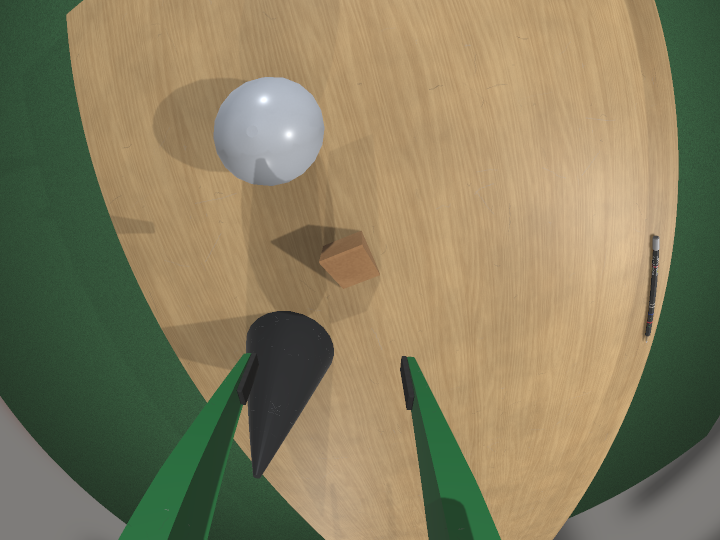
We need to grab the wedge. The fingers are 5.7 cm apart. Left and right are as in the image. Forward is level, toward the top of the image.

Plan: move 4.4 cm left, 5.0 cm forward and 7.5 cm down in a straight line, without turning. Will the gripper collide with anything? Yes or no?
No
